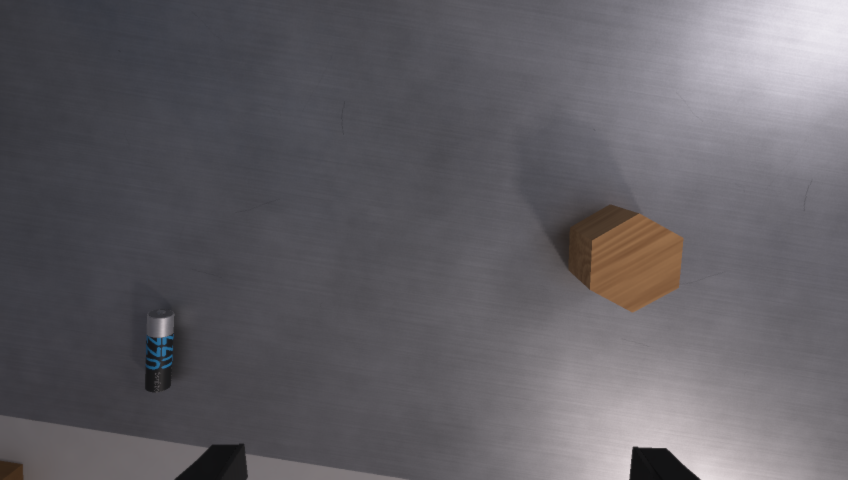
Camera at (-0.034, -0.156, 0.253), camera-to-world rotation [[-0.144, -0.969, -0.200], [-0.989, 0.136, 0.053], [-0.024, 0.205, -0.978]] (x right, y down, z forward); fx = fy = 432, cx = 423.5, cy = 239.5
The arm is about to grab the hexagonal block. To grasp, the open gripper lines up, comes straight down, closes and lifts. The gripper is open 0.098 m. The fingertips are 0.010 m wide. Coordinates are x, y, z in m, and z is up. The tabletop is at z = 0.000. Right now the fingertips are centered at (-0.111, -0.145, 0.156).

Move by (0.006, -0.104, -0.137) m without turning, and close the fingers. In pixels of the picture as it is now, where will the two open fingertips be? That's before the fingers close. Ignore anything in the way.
(531, 255) and (711, 254)

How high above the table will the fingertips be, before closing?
0.019 m

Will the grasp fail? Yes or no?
No

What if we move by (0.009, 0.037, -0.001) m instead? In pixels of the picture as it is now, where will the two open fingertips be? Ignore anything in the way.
(100, 443) and (477, 446)

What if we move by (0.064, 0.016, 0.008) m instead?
(89, 232) and (552, 230)

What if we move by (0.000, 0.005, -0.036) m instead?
(279, 387) and (568, 389)
